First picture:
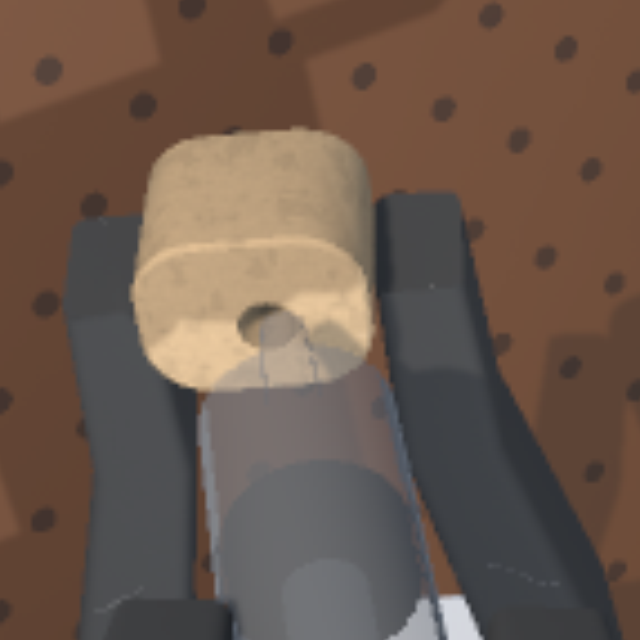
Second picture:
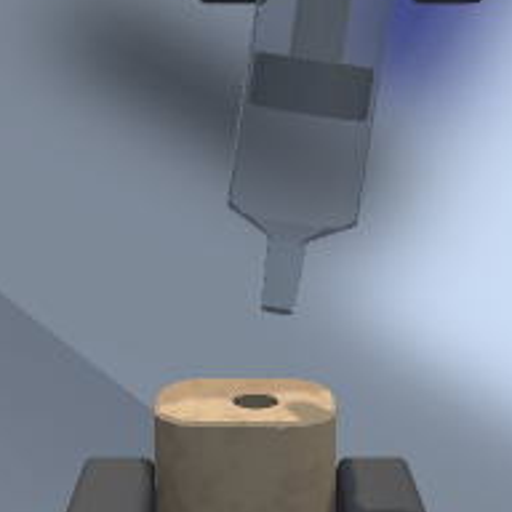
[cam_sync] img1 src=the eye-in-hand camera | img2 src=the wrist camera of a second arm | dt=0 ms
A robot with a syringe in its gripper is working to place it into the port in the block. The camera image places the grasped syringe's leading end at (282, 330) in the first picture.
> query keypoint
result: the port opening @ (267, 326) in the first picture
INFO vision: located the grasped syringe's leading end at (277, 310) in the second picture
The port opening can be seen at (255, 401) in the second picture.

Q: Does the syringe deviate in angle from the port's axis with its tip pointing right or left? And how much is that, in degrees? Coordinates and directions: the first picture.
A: left, 8°

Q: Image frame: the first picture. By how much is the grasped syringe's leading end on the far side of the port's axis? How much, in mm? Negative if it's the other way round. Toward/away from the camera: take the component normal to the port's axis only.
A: -7.5

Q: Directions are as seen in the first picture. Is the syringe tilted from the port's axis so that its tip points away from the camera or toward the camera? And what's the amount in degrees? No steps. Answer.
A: away, 3°

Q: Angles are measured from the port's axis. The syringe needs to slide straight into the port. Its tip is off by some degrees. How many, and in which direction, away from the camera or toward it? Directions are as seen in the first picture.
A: 3 degrees, away from the camera.
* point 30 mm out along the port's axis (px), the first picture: (249, 586)
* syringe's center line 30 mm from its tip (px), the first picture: (325, 591)
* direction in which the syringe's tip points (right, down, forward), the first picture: [-0.11, -0.52, 0.85]
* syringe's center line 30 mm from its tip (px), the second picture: (315, 60)
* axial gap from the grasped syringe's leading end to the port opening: 8.8 mm
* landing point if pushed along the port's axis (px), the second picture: (277, 382)
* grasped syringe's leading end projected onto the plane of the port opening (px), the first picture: (286, 261)

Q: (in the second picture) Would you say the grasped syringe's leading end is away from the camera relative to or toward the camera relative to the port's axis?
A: away
